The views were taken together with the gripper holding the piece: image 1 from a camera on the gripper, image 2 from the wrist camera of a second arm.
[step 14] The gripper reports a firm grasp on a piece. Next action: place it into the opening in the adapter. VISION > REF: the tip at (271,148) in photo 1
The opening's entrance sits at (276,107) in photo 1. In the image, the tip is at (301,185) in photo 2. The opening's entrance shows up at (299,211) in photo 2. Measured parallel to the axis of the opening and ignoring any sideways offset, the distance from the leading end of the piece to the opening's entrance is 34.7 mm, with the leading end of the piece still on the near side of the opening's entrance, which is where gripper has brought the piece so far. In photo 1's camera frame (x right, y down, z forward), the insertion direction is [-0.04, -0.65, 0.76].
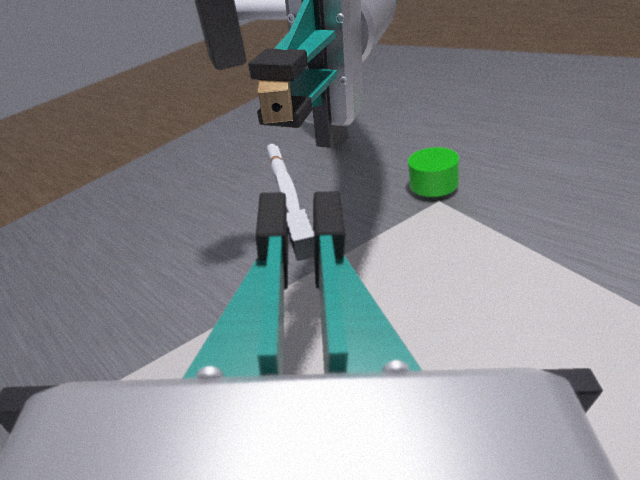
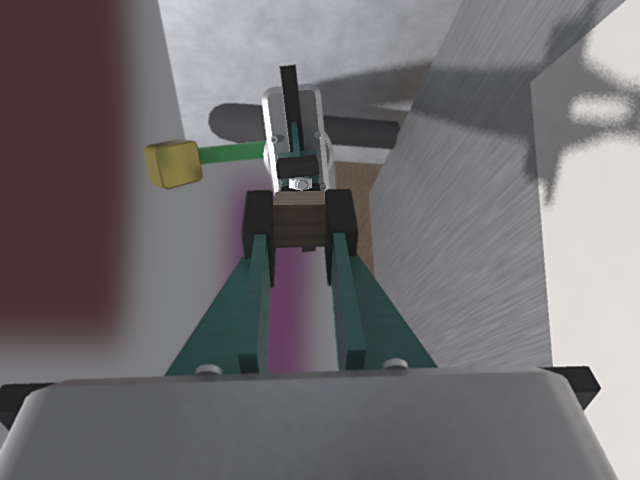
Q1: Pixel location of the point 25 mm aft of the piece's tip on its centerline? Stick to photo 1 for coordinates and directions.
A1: (282,181)
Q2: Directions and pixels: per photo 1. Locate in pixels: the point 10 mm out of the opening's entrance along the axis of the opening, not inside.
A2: (275,117)
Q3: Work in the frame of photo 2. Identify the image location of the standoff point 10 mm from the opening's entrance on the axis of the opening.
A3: (299,203)
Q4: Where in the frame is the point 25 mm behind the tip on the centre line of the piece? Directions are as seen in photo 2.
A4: (301,183)
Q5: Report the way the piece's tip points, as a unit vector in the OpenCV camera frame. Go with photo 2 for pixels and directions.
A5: [0.05, 0.13, -0.99]
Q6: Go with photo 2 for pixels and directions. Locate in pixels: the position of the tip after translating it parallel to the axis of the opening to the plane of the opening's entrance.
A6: (302,208)
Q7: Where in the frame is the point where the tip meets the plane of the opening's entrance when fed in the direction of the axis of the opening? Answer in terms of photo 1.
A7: (274,109)
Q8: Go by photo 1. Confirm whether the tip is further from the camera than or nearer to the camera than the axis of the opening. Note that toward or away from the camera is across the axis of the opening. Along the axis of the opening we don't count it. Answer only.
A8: Further
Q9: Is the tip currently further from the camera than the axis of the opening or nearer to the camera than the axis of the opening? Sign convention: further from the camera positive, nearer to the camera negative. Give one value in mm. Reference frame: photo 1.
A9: 1.2
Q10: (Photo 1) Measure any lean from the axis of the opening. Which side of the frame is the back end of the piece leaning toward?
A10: Right
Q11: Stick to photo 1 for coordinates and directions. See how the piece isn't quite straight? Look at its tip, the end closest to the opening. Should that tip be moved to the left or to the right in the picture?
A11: Right
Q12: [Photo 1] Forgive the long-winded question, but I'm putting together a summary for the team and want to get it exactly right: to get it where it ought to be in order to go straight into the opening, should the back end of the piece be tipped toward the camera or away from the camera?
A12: Away
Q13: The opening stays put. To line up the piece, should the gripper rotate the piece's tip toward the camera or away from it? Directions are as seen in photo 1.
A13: Rotate the tip 3° toward the camera.
